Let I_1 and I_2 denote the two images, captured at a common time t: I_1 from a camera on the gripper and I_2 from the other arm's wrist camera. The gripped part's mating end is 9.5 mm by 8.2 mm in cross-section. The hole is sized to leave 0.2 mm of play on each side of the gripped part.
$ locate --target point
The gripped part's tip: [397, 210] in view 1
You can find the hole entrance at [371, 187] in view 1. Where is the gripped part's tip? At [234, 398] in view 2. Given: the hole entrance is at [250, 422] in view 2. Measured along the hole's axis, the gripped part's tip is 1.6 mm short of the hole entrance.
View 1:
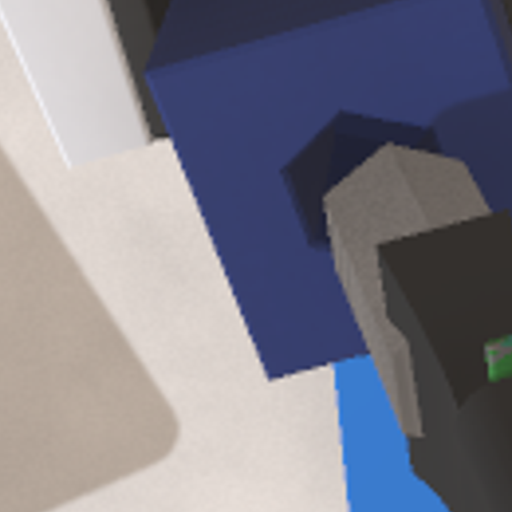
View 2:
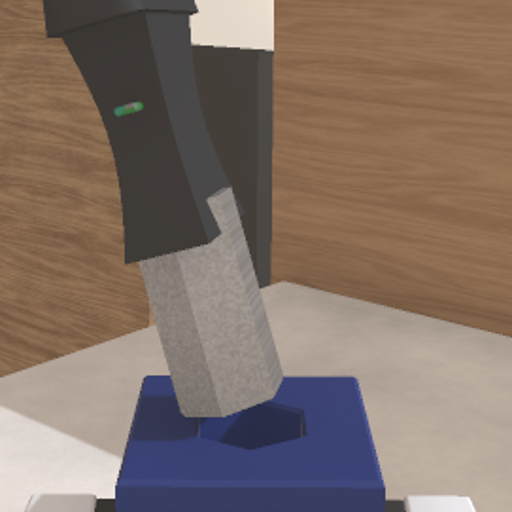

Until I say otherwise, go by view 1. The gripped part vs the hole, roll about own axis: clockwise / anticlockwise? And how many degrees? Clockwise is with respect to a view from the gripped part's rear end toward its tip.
10° clockwise
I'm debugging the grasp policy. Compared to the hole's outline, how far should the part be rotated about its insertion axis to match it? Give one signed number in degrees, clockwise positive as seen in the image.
-10°
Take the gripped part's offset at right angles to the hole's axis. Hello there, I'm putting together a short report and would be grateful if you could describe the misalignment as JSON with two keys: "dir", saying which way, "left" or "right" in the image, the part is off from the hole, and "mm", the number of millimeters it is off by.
{"dir": "right", "mm": 1.7}
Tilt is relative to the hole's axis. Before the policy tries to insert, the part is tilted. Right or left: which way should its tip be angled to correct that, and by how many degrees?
Right, 17 degrees
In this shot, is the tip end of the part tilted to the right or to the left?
It's tilted to the left.
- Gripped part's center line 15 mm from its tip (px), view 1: [463, 349]
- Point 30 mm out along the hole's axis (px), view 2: [251, 64]
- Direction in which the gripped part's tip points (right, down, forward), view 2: [0.27, 0.96, 0.04]
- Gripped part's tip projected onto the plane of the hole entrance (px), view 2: [234, 416]
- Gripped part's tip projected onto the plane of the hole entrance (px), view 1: [399, 196]
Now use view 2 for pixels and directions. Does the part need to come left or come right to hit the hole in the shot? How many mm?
Right, 1.3 mm
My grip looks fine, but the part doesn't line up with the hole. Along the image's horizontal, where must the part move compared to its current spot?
To the right of it.
